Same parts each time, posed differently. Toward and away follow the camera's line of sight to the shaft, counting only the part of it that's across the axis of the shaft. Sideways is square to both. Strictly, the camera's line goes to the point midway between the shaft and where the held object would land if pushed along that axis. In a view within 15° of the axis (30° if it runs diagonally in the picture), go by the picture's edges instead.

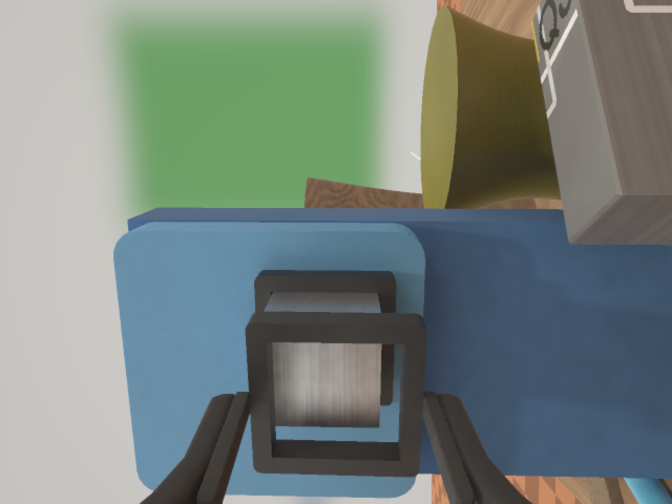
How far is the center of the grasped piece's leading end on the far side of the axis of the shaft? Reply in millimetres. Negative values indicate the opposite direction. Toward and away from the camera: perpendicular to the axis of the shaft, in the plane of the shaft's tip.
0
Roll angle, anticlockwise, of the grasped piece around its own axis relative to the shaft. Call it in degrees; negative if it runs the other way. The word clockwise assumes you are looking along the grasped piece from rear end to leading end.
0
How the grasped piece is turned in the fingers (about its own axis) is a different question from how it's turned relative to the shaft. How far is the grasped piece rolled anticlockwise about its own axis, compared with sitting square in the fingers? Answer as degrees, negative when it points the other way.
0
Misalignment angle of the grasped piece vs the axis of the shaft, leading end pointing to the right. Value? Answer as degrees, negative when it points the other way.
0
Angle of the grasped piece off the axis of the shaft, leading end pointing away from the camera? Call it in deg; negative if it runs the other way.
-3
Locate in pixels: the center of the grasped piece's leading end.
[336, 387]

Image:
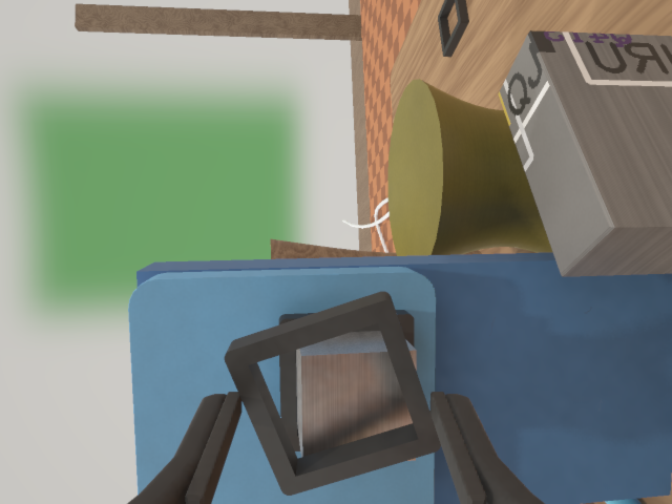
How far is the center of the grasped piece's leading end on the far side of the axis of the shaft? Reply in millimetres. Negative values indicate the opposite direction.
-8
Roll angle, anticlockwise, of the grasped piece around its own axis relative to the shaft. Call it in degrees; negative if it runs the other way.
19
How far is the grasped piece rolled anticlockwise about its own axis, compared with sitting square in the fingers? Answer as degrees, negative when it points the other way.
19
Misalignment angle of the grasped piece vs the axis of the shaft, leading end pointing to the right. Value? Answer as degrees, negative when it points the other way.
10
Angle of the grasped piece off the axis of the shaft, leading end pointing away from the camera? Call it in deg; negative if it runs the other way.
-5
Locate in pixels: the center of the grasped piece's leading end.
[335, 388]

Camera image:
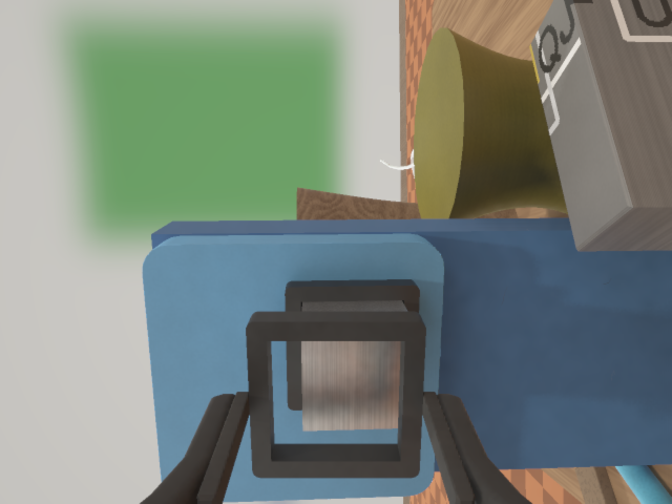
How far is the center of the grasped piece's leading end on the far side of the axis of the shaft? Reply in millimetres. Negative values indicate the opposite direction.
-3
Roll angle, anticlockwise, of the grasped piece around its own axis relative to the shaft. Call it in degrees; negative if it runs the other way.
0
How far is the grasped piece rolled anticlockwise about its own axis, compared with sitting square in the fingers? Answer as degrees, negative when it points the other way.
0
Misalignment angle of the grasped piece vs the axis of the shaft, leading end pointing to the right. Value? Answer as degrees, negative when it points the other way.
3
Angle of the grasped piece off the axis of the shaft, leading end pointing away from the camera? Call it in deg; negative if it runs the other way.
0
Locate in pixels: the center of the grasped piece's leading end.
[336, 388]
